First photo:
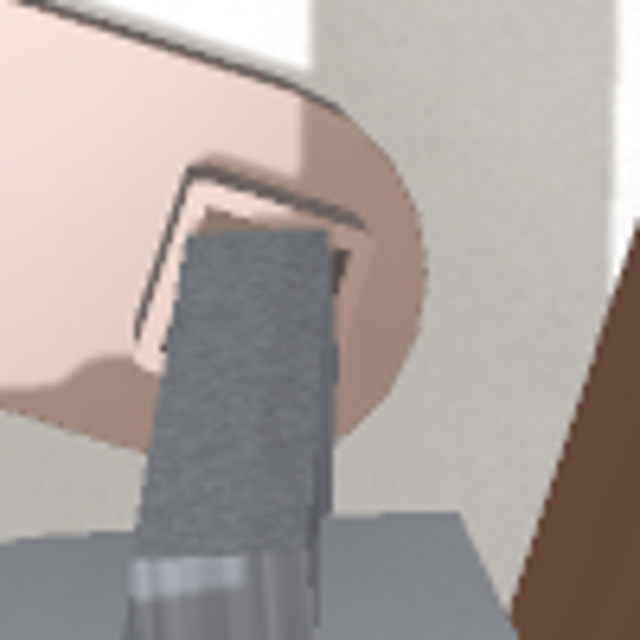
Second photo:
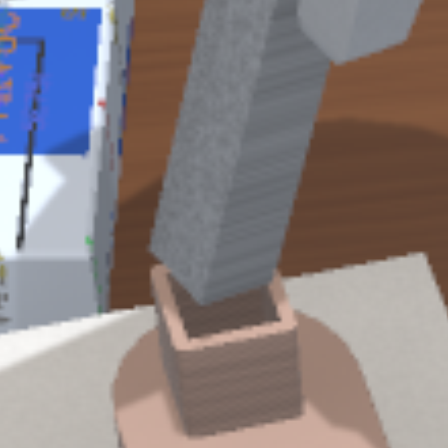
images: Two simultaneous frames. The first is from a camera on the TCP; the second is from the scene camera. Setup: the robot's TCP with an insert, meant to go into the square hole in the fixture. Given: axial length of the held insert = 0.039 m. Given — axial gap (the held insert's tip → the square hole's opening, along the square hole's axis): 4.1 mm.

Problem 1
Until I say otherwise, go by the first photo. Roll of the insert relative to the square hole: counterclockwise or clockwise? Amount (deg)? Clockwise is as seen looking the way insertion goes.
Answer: Counterclockwise, 22°
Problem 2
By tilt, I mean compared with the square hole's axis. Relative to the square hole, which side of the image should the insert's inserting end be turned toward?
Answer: Left
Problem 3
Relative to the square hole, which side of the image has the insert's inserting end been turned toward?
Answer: Right
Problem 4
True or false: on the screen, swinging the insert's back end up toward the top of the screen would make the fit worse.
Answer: False
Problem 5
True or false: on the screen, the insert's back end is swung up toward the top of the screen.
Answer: False
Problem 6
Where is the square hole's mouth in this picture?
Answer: [255, 300]
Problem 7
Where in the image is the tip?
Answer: [262, 297]
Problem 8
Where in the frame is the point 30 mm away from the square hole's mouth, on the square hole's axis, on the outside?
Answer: [282, 387]
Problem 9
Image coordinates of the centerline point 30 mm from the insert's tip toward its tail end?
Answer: [235, 546]
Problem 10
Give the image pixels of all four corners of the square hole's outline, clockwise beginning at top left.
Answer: [207, 205], [351, 251], [303, 395], [159, 350]
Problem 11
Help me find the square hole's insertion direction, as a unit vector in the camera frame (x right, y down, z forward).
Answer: [-0.09, -0.02, 1.00]
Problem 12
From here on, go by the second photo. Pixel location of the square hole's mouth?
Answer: [223, 297]
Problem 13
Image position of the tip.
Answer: [210, 265]
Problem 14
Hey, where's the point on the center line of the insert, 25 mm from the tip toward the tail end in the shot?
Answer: [267, 35]
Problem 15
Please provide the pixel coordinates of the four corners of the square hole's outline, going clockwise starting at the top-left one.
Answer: [165, 273], [258, 255], [281, 321], [187, 339]
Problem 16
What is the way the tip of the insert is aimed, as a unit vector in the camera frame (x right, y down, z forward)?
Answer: [-0.31, 0.62, 0.72]
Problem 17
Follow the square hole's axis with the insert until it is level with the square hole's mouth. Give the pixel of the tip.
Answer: [214, 299]
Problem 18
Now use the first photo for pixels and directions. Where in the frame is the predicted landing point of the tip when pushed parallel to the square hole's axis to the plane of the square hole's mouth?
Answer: [259, 287]
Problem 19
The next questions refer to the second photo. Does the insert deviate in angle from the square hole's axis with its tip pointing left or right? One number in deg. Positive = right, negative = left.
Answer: -15
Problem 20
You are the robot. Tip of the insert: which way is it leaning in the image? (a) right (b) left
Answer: b
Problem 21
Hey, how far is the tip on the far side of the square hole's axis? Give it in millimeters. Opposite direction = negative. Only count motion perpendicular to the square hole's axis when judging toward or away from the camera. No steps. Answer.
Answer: -0.2
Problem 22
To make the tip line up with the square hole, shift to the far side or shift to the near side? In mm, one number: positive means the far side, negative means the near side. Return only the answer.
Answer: 0.2
